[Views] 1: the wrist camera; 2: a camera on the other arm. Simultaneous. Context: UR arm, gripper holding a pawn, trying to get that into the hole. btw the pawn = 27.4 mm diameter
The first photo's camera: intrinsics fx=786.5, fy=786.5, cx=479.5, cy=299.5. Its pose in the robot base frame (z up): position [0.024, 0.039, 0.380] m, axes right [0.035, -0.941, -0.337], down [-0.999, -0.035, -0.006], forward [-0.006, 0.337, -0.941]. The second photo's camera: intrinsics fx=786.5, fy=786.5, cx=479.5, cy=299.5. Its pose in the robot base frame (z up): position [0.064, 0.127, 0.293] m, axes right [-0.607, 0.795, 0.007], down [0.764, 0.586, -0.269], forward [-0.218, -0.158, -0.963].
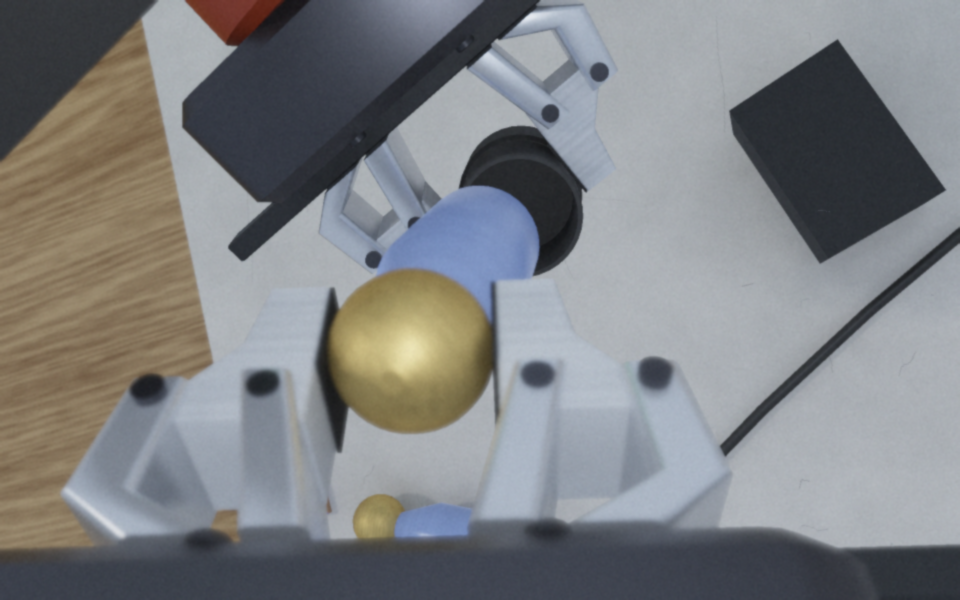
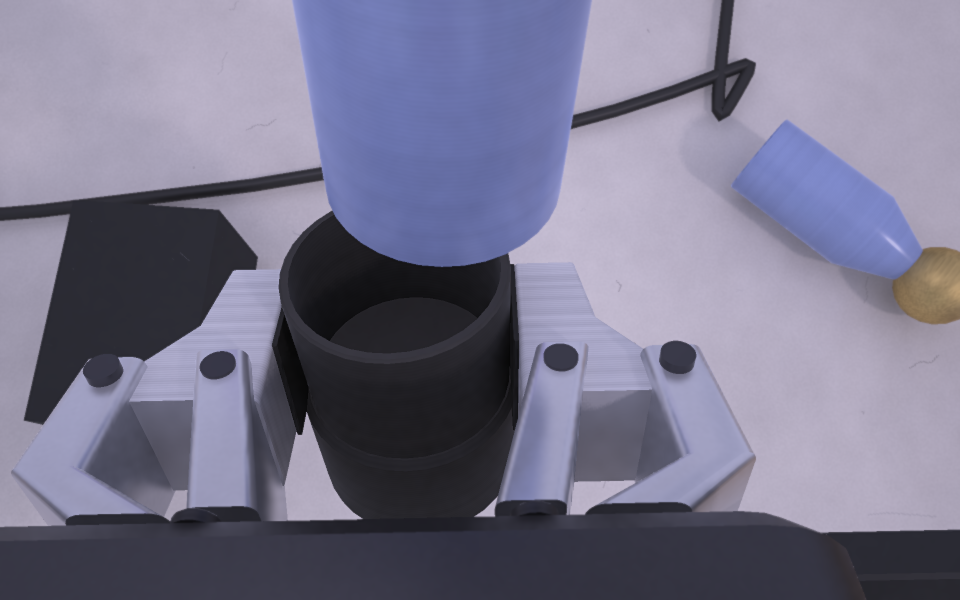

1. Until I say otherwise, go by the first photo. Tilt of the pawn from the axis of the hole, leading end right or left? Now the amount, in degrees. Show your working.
Leading end at (480,244)
50 mm back along its center line: (437,310)
If it were straight, that would be at (464,319)
The difference has a component of 27.0 px left
At about 5.82 px/mm, that's 27.0 / 5.82 = 4.6 mm
Its rear end leans asin(4.6 / 50) = 5° that way, so its leading end points right
=> 5° right

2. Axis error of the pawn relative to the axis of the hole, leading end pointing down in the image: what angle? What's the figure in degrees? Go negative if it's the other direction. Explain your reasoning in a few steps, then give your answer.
Leading end at (480,244)
50 mm back along its center line: (437,310)
If it were straight, that would be at (464,319)
The difference has a component of 7.1 px up in the image
At about 5.49 px/mm, that's 7.1 / 5.49 = 1.3 mm
Its rear end leans asin(1.3 / 50) = 1° that way, so its leading end points down in the image
=> 1

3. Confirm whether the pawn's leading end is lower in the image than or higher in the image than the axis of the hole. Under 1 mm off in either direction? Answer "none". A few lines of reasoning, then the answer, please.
Leading end at (480,244), hole at (519,217)
Gap along the axis ≈ 19.7 mm
Pushed straight in, it lands at (484,224)
Its miss has a component of 7.5 px down in the image
Scale that way ≈ 3.85 px/mm
Offset = 7.5 / 3.85 = 1.9 mm
=> Lower
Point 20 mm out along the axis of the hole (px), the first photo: (518,237)
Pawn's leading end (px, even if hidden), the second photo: (443,177)
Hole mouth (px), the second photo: (394,268)
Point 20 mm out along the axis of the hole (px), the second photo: (377,154)
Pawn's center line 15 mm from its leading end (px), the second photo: (443,72)
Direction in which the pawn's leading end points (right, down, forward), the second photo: [-0.03, 0.59, 0.81]
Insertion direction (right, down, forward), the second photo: [0.02, 0.65, 0.76]
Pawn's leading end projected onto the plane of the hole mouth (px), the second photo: (452,289)

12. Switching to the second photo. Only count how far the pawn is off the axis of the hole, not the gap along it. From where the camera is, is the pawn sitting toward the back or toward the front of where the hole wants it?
front

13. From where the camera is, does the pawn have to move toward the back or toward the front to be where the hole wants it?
back

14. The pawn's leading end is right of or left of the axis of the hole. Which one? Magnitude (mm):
7.5 mm right
